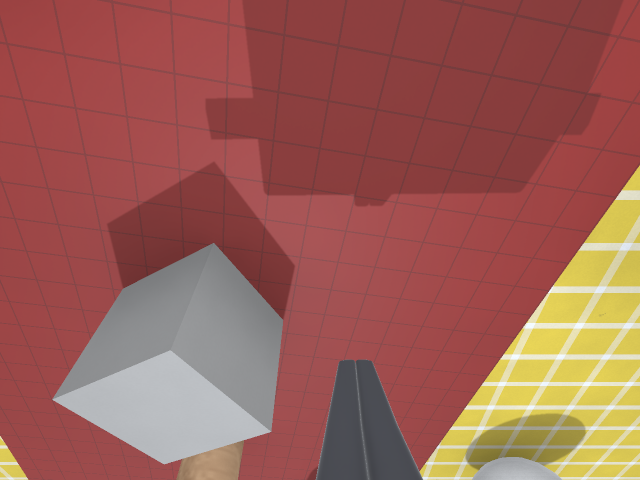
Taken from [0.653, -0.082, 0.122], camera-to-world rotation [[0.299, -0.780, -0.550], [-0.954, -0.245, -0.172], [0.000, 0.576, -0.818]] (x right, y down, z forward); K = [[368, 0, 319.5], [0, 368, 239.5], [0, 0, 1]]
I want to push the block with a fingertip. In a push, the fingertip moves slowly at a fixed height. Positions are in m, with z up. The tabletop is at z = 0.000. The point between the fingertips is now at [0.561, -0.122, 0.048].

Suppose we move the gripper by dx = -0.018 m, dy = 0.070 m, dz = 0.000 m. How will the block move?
It slides, and turns counterclockwise by about 35° (seen from above).

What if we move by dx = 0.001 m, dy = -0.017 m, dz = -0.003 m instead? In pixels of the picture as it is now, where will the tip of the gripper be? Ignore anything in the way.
[404, 362]

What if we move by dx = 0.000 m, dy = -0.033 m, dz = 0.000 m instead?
[446, 381]
